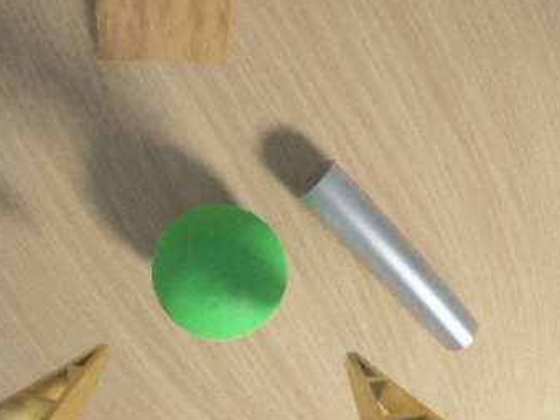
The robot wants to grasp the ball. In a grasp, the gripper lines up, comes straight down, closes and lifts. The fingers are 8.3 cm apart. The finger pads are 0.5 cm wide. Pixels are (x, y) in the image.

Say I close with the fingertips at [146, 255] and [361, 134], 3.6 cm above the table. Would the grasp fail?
Yes
